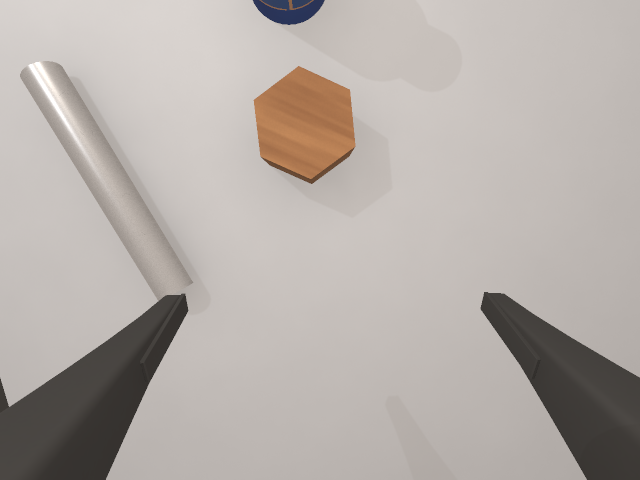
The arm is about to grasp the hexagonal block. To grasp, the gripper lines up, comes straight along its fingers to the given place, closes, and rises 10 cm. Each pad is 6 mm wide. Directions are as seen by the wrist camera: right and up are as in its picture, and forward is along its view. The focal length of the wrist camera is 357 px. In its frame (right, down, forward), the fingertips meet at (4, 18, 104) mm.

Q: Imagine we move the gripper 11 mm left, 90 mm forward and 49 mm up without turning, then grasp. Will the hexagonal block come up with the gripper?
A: No.

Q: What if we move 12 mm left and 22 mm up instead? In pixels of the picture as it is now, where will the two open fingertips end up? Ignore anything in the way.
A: (147, 226) and (442, 225)

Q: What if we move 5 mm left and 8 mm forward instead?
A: (179, 297) and (454, 296)

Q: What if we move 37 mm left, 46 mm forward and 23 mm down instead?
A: (139, 338) and (344, 337)

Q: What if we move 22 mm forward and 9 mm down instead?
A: (210, 318) and (454, 316)
